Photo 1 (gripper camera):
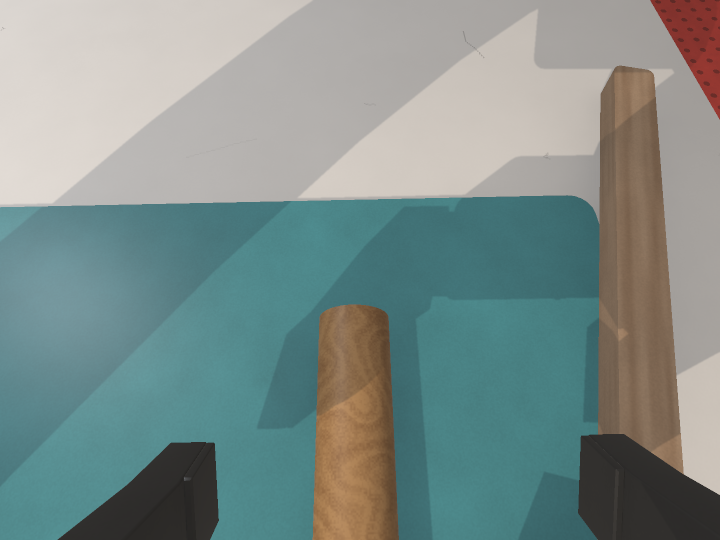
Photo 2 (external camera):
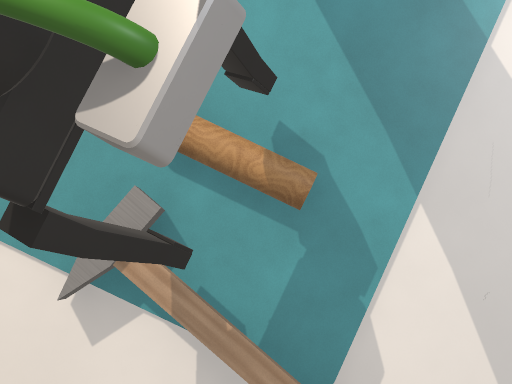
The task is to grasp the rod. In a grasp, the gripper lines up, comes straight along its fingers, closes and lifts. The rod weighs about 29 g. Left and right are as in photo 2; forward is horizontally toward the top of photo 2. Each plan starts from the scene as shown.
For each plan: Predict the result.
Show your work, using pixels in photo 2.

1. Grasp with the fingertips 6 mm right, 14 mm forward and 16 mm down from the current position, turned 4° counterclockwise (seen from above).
Open fingertips: (198, 221) and (259, 72)
Their height above the table: 13 mm
Way in: clear.
The fingers overlap it by 21 mm from their tips.
Width at the pads: 25 mm
Once gripped, the pads press on it about 5° from head-on.
Weight: about 29 g
Center of mass: (233, 155)
The pads can hold that.
Answer: It's held firmly, and lifts cleanly.

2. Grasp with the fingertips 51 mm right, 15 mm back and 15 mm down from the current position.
Open fingertips: (270, 270) and (340, 122)
Their height above the table: 15 mm
Way in: clear.
The fingers overlap it by 19 mm from their tips.
Width at the pads: 24 mm
Once gripped, the pads press on it head-on.
Weight: about 29 g
Center of mass: (233, 155)
The pads can hold that.
Answer: It's held firmly, and lifts cleanly.
